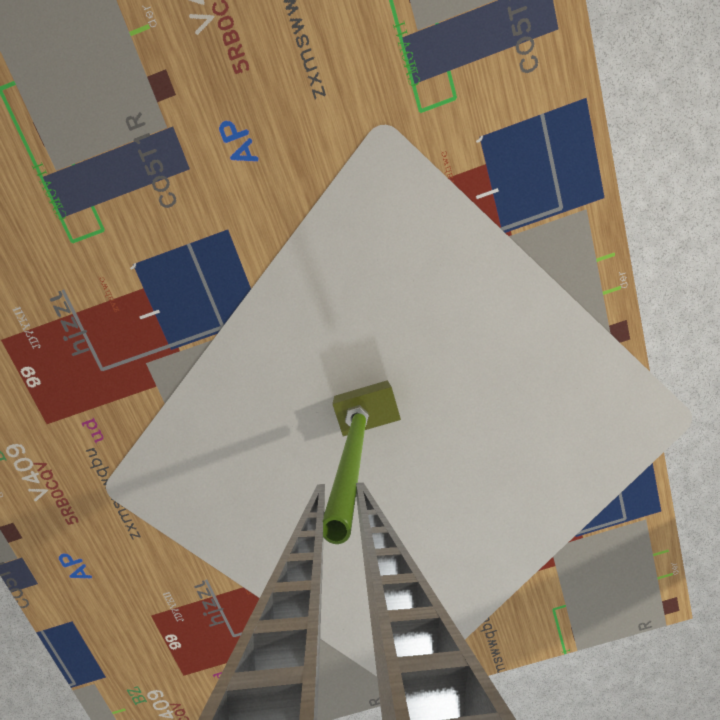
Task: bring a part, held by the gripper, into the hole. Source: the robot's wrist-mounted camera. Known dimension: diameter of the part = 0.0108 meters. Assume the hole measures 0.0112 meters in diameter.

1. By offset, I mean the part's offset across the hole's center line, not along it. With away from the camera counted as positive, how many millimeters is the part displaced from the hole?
-5 mm
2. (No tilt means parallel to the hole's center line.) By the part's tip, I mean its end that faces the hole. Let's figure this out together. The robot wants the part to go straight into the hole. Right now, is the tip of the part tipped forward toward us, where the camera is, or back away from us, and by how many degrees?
Back away from us, 3 degrees.
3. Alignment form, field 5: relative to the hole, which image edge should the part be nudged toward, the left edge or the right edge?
Left edge
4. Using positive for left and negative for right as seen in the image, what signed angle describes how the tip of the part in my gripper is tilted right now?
-6°
